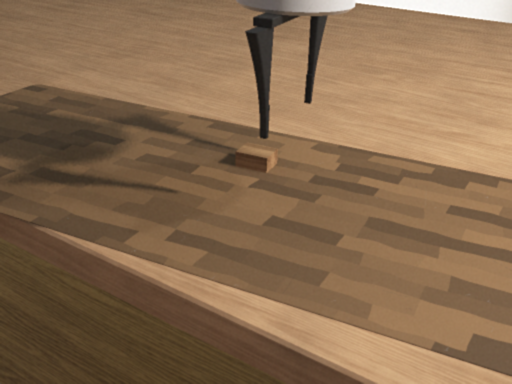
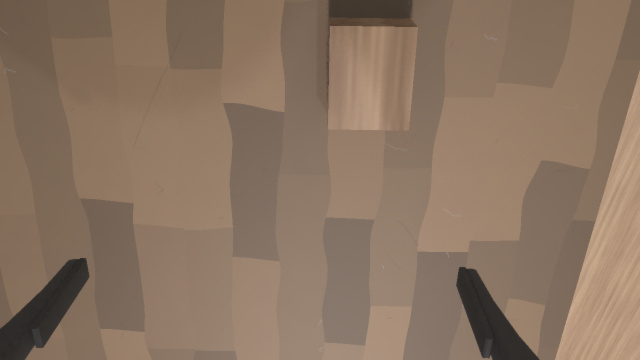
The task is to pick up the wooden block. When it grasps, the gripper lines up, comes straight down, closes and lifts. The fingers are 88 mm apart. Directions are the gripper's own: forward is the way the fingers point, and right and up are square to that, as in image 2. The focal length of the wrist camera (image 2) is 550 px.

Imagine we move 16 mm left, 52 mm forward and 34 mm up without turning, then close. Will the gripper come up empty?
Yes

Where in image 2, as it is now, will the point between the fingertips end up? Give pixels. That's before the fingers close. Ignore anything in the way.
(232, 74)

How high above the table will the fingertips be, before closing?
4 mm

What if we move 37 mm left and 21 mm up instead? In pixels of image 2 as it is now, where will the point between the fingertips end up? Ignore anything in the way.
(107, 190)

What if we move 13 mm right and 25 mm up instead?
(332, 178)

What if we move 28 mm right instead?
(391, 274)

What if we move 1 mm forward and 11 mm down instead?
(274, 306)

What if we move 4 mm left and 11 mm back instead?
(252, 299)

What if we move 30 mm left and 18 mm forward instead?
(165, 229)
